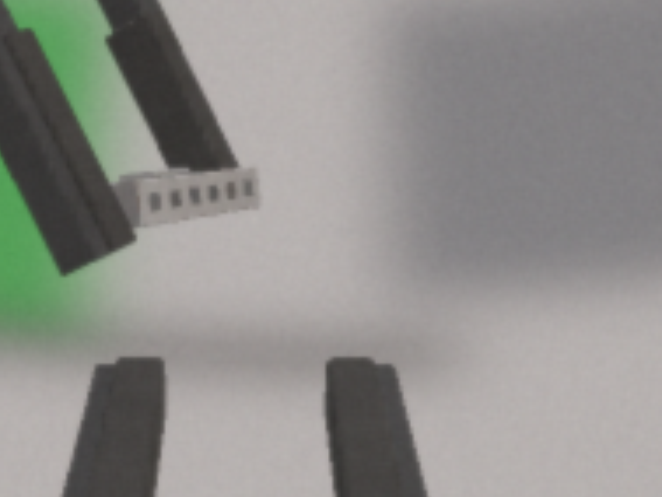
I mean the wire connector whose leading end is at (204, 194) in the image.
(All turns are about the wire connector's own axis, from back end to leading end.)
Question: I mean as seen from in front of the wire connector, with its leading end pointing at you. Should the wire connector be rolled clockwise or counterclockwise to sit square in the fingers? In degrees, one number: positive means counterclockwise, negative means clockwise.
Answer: 8.4
